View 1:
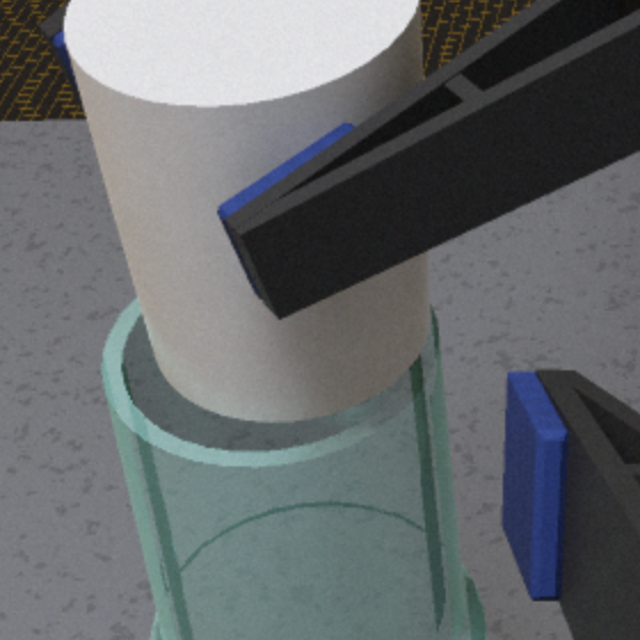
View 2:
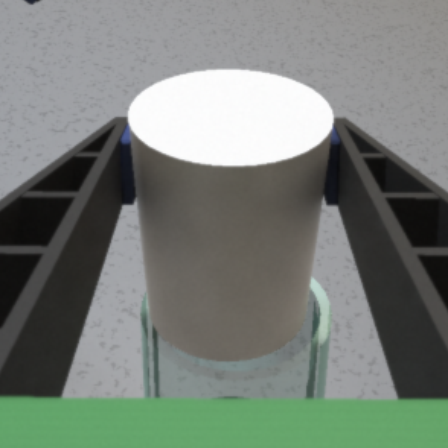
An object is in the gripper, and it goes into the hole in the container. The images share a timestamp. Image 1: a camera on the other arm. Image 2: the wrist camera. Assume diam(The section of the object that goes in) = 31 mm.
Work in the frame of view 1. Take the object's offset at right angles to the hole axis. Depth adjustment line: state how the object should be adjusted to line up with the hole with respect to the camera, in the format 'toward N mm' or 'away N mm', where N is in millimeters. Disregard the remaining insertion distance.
away 0.7 mm
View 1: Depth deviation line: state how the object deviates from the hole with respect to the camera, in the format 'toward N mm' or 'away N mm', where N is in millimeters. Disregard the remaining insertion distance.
toward 0.7 mm
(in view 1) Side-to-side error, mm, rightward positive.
2.6 mm
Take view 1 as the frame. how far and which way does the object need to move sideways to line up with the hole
2.6 mm left
